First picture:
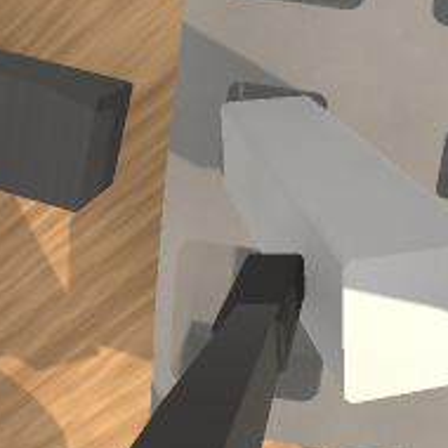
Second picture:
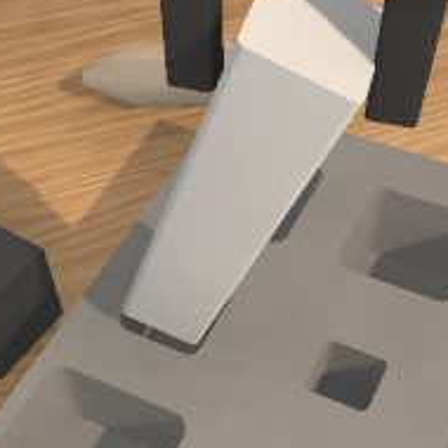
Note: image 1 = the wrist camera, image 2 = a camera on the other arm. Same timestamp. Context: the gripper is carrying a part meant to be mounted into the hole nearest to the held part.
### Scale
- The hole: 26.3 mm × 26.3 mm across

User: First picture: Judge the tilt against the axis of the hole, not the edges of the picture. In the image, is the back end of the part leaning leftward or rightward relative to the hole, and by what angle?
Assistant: Rightward, 20.5°
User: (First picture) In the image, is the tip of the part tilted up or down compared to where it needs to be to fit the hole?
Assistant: up
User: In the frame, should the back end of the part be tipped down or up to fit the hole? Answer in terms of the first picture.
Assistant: up
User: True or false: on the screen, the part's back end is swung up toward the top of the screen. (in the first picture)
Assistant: False
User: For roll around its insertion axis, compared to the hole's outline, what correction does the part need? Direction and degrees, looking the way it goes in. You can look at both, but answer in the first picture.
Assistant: Clockwise 9.5°
